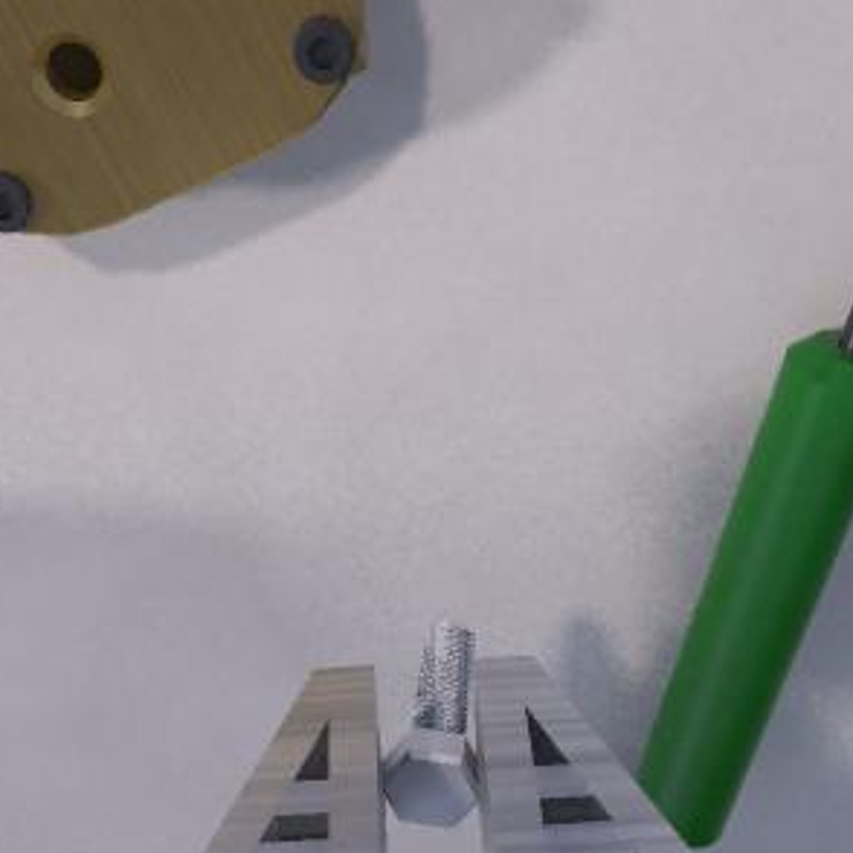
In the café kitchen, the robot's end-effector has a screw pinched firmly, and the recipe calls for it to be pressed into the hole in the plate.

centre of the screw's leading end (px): (450, 641)
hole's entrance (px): (71, 75)
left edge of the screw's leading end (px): (425, 636)
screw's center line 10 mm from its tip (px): (440, 716)
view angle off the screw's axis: 32.4 degrees
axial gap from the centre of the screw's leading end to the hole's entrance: 0.028 m
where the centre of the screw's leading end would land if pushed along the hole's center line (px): (443, 460)
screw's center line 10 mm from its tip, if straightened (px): (454, 723)
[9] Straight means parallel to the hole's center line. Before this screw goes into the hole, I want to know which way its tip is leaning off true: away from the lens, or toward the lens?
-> Away from the lens
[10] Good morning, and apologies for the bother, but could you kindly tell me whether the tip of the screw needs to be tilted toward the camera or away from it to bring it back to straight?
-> Toward
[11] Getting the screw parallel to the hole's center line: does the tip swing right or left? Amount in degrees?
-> left, 6.1 degrees
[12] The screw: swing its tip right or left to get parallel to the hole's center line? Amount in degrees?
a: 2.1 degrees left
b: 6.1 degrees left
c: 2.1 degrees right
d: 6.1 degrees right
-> b
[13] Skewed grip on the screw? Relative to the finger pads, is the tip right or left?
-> right
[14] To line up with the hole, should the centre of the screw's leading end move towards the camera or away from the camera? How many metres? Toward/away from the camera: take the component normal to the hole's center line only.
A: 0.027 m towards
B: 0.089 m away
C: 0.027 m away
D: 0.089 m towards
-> A
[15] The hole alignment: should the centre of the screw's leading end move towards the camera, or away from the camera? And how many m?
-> towards, 0.027 m
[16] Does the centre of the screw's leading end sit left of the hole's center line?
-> no
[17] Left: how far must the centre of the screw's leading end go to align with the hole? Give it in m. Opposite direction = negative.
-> +0.035
